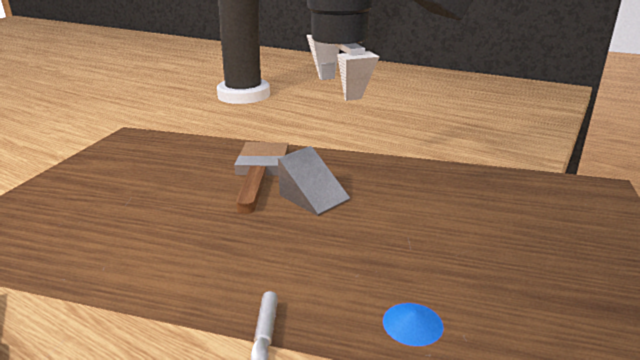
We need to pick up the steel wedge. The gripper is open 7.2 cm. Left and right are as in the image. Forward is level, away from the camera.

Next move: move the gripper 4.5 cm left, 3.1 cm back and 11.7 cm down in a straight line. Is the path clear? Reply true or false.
false
